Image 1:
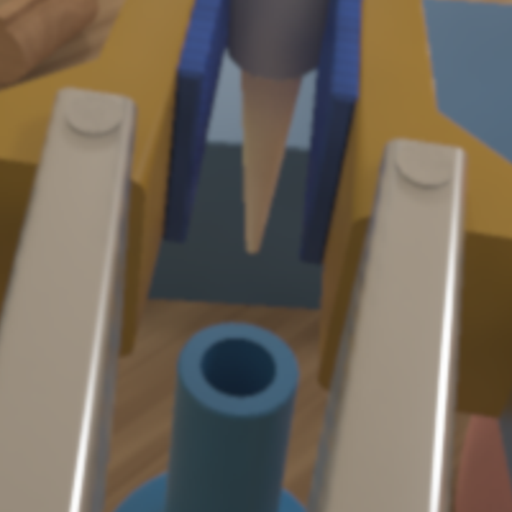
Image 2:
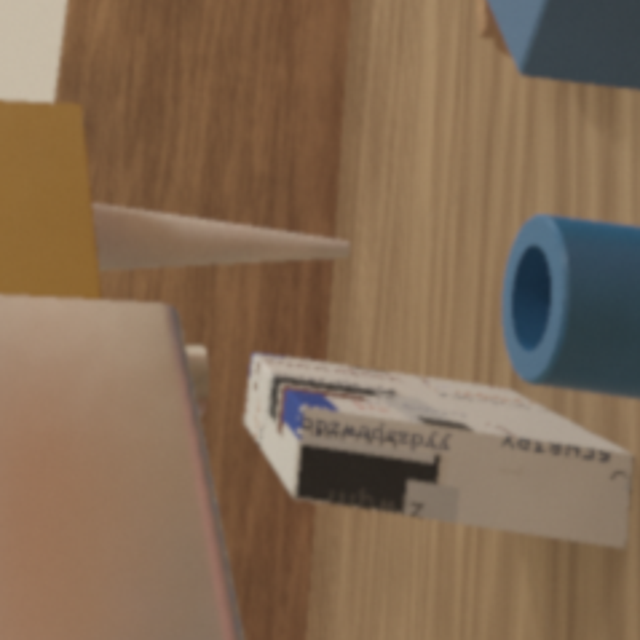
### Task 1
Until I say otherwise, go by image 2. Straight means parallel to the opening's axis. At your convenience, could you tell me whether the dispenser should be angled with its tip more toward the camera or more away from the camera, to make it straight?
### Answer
Toward
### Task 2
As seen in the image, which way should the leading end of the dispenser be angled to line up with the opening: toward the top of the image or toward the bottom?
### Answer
bottom
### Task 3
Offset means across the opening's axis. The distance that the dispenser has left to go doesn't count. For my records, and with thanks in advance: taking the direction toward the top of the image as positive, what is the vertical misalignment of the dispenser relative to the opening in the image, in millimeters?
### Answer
+2.4 mm
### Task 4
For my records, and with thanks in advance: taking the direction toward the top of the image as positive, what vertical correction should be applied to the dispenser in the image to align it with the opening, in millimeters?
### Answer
-2.4 mm
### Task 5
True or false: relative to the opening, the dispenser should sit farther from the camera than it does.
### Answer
False
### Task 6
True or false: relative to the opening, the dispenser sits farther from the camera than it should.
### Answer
True
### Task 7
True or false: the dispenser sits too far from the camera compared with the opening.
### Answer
True
